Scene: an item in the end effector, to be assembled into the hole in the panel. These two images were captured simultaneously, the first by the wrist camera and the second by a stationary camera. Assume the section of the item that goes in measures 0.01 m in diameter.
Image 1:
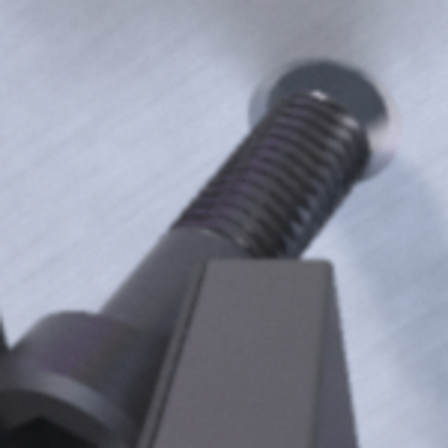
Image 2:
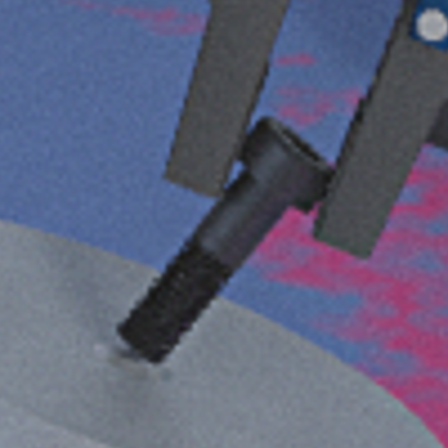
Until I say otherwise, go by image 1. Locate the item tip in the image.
(321, 136)
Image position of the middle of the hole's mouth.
(325, 124)
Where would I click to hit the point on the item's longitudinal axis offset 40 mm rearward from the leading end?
(76, 442)
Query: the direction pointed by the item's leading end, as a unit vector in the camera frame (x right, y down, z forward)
[0.30, -0.60, 0.75]
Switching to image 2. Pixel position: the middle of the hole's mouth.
(133, 362)
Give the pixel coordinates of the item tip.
(138, 346)
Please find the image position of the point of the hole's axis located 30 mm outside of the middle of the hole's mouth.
(197, 191)
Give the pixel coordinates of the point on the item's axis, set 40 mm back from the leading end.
(292, 155)
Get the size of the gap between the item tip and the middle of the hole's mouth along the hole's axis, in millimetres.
3.0 mm
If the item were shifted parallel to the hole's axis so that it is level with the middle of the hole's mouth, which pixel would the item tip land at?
(132, 363)
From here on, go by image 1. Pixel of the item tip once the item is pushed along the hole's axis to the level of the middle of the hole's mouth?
(326, 117)
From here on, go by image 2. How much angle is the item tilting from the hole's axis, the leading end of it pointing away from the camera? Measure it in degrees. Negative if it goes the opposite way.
-0.9
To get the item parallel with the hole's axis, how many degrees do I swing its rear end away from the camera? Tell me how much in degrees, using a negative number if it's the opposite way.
-0.9
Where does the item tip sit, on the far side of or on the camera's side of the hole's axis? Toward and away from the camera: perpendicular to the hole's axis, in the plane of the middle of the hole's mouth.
camera's side
